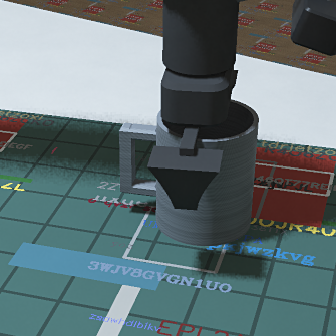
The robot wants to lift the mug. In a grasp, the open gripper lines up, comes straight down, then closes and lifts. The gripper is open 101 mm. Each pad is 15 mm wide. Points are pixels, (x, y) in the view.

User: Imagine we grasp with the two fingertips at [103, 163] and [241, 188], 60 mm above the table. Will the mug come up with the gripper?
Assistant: No
